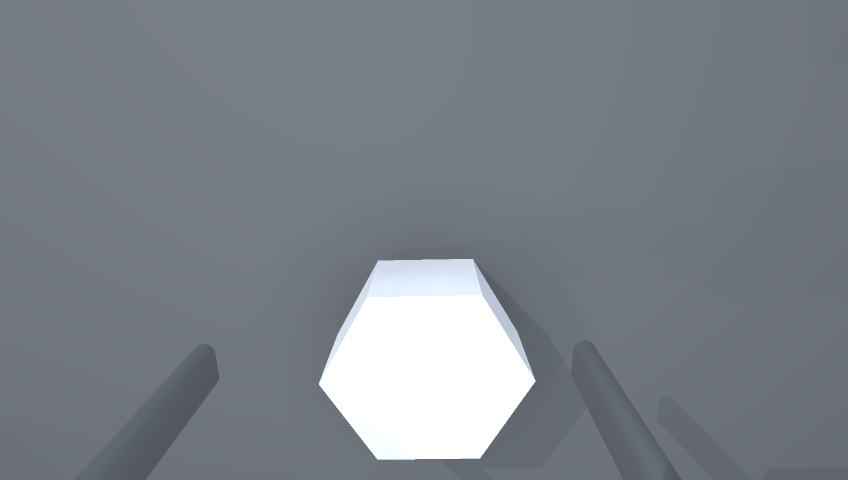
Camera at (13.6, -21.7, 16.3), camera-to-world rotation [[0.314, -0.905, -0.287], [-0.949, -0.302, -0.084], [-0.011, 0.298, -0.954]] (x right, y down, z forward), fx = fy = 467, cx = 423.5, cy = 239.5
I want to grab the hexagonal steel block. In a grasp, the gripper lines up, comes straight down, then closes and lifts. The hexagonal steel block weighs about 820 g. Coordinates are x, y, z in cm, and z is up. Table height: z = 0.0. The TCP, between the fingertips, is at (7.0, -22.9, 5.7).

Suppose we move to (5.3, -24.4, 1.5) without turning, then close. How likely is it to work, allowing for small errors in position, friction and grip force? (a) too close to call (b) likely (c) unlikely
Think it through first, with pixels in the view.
Open fingertips: (298, 350) and (554, 348)
Their height above the table: 1.5 cm
Way in: clear.
The fingers overlap it by 1.8 cm from their tips.
Width at the pads: 6.9 cm
Once gripped, the pads press on it head-on.
Weight: about 820 g
Center of mass: (426, 355), 0.1 cm horizontally from the middle of where it's gripped
The pads can hold that.
Answer: b

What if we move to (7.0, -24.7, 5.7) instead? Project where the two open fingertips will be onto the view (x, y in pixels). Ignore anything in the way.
(284, 382) and (634, 380)

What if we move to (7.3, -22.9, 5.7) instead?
(219, 354) and (575, 351)

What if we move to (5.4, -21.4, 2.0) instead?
(211, 333) and (479, 330)

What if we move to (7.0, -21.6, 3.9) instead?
(200, 317) and (512, 314)
